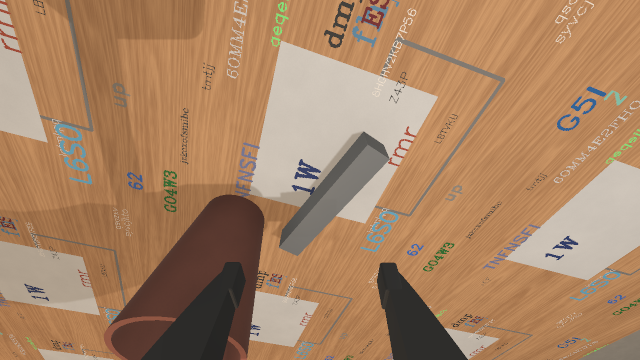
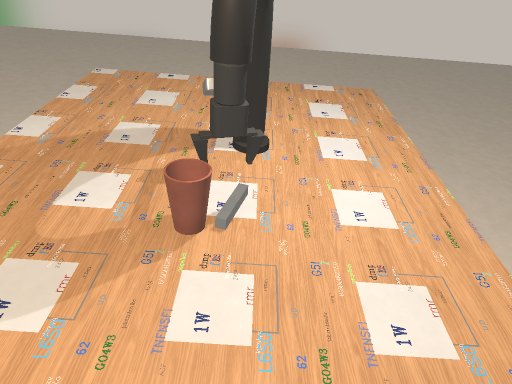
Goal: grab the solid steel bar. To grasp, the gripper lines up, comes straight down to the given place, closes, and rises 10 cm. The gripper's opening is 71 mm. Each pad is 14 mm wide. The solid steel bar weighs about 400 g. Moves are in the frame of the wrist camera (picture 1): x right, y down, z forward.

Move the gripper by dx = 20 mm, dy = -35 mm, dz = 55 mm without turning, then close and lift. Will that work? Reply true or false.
false

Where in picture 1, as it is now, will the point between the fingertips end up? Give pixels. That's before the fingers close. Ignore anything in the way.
(340, 198)

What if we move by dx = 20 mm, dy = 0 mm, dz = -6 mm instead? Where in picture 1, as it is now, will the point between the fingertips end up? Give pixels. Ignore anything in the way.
(350, 276)

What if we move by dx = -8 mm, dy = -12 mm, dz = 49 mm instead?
(301, 231)
